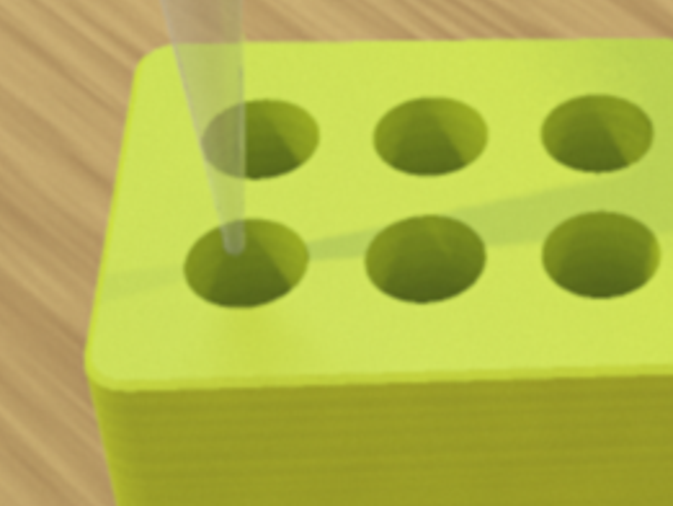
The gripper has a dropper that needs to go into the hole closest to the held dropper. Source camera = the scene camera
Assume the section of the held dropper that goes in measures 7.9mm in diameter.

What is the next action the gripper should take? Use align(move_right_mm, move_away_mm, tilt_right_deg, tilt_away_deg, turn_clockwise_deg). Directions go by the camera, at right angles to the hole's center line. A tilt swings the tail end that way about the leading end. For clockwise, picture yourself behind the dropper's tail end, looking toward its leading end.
align(0.8, -0.3, -1, 0, 0)

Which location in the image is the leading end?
[235, 247]

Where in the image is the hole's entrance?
[246, 262]

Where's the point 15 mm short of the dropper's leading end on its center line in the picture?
[219, 131]

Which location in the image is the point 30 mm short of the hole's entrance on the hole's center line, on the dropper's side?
[210, 20]

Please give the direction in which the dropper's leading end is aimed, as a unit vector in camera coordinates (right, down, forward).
[-0.09, 0.73, 0.68]

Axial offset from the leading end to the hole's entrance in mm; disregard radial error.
2 mm

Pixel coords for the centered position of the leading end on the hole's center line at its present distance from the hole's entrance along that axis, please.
[244, 248]

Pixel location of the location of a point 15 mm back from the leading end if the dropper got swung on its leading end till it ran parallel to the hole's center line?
[217, 131]

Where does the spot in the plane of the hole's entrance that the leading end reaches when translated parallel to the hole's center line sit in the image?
[237, 262]
